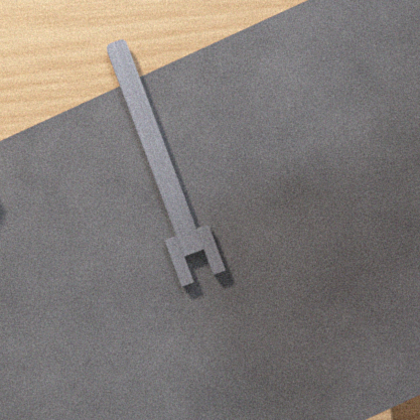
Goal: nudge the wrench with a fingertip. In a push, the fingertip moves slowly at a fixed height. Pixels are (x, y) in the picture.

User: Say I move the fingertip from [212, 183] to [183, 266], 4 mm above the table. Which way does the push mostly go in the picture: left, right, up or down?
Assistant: down

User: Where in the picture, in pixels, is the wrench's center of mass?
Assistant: [163, 171]

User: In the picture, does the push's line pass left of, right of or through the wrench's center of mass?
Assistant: Right of it

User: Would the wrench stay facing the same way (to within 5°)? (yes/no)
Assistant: no
